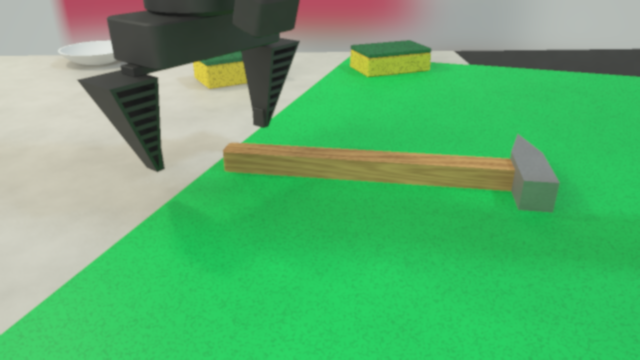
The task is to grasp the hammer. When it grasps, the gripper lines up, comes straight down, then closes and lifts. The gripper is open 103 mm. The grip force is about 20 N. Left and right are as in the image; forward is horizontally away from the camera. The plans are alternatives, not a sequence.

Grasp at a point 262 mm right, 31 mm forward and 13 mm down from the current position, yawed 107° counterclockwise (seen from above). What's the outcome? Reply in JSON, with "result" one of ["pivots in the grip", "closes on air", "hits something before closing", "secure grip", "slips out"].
{"result": "closes on air"}

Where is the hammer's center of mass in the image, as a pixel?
[503, 172]

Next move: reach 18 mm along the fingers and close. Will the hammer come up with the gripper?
No.
